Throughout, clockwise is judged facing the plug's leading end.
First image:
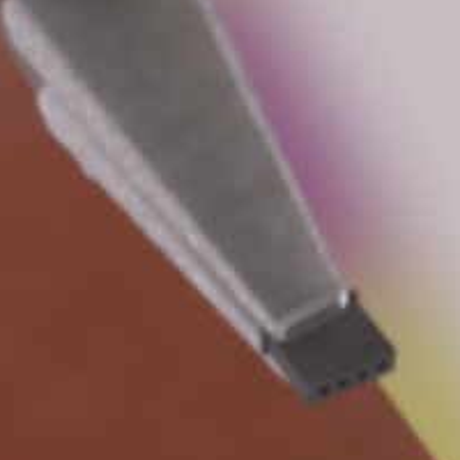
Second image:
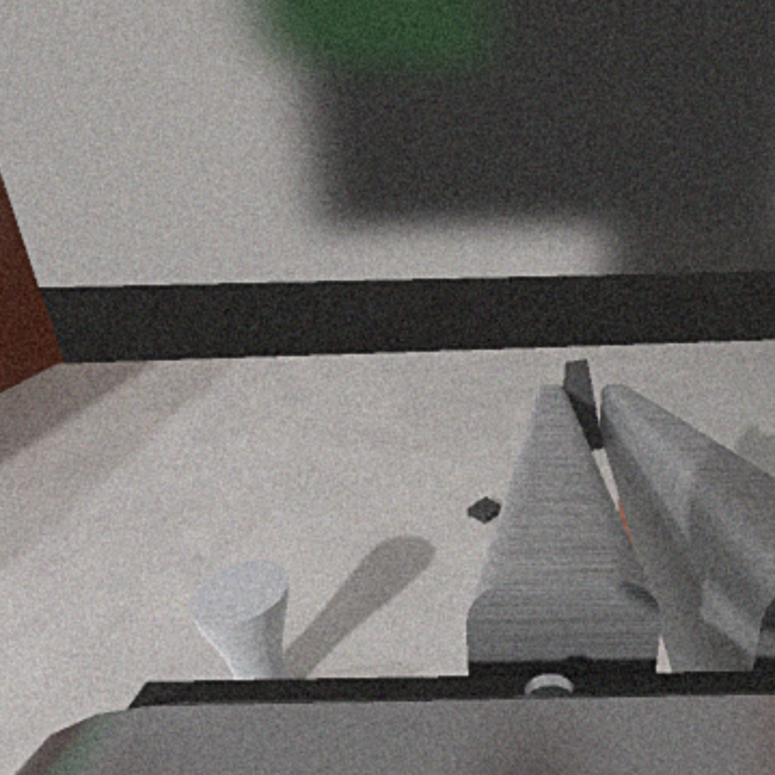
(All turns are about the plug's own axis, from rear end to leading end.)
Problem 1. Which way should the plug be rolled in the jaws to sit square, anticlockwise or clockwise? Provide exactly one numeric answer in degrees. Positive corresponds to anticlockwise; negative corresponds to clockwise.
13
